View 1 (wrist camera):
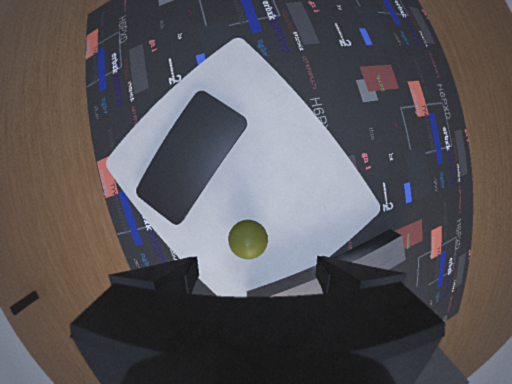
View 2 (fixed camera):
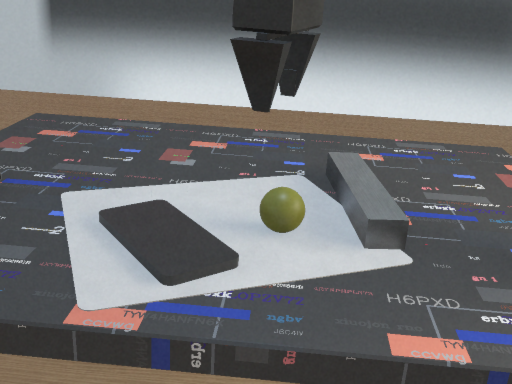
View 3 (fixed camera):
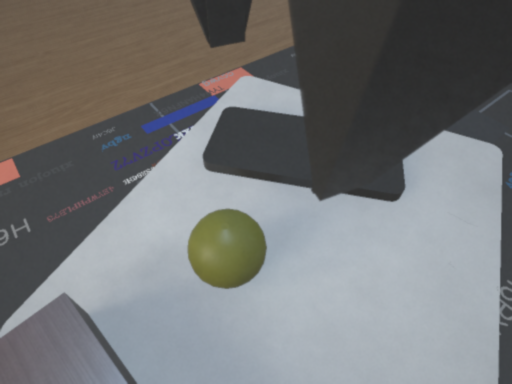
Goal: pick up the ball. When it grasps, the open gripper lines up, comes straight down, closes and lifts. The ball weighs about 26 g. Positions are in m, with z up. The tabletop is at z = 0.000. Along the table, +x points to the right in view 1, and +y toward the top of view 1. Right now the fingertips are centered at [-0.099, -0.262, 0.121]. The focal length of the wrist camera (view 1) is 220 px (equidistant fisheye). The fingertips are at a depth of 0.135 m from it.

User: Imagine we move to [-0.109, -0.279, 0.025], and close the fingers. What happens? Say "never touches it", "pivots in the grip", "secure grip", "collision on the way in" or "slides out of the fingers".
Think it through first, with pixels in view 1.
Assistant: Open fingertips: [212, 240] and [283, 240]
Their height above the table: 0.025 m
Way in: clear.
The fingers overlap it by 0.018 m from their tips.
Width at the pads: 0.042 m
Once gripped, the pads press on it about 10° from head-on.
Weight: about 26 g
Center of mass: [248, 239], 0.001 m horizontally from the middle of where it's gripped
The pads can hold that.
Answer: secure grip
